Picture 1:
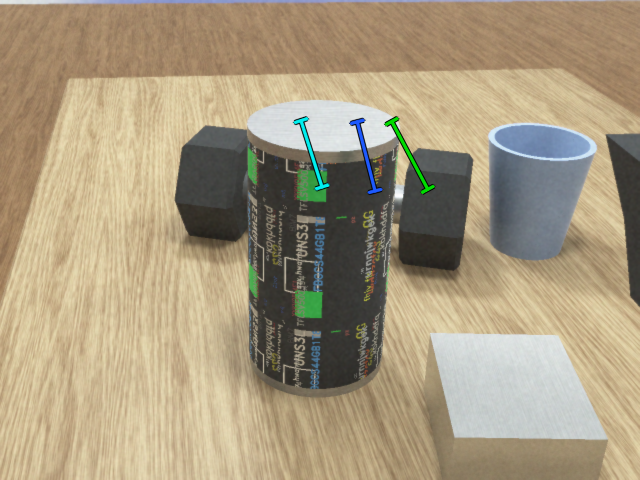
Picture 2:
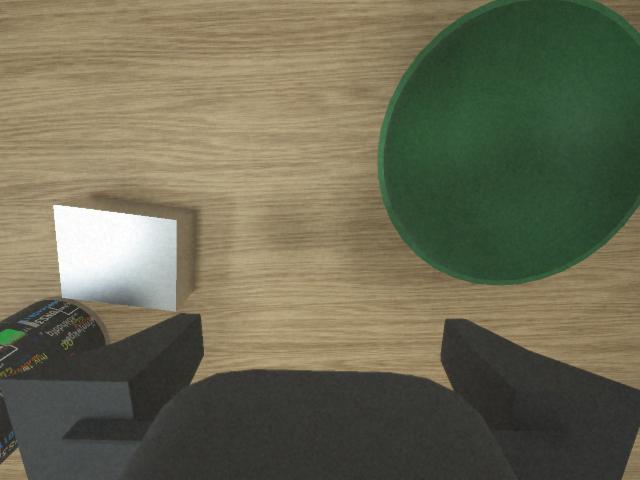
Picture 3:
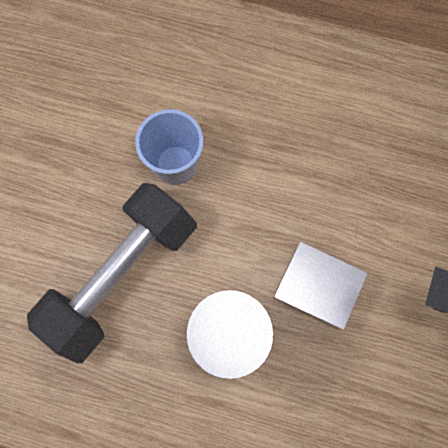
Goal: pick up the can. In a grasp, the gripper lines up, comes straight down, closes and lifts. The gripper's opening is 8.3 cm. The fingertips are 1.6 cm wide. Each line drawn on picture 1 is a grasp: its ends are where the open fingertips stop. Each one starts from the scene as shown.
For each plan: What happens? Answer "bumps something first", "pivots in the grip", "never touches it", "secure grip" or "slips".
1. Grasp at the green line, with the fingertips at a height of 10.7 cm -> slips
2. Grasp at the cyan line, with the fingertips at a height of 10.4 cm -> bumps something first
